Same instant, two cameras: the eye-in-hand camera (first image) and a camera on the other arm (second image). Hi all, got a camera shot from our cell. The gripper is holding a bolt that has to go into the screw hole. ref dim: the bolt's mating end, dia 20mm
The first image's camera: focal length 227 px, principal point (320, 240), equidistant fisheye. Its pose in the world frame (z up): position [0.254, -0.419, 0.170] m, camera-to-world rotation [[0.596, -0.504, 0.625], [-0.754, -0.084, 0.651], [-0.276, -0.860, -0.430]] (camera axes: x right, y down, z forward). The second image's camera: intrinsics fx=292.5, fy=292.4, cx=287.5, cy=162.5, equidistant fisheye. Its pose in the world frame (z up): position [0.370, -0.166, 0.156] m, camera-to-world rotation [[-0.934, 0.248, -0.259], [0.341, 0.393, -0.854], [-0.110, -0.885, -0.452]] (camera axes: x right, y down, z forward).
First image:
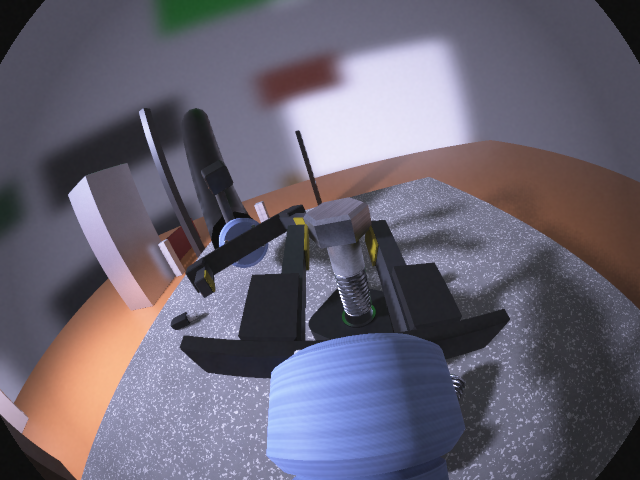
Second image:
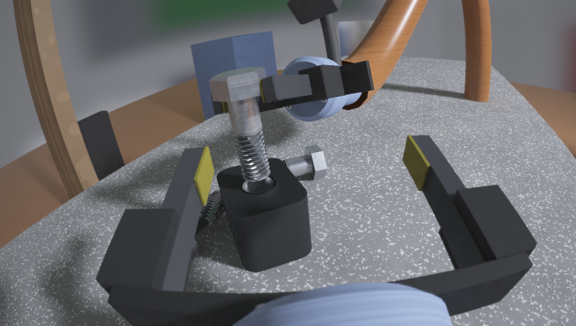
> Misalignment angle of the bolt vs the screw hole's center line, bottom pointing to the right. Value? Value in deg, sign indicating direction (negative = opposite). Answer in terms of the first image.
-1
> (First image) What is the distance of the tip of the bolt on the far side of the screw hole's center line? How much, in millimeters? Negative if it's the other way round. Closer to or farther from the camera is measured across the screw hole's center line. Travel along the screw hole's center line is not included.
-0.1
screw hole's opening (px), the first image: (358, 313)
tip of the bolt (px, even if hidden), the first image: (358, 306)
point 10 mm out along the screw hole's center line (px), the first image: (356, 304)
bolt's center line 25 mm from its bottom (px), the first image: (351, 279)
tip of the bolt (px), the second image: (256, 175)
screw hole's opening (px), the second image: (259, 183)
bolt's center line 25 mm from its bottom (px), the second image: (250, 142)
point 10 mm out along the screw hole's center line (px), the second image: (257, 171)
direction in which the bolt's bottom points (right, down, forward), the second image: [0.13, 0.89, 0.45]
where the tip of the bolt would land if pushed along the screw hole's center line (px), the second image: (258, 183)
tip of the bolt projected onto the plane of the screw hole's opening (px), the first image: (359, 313)
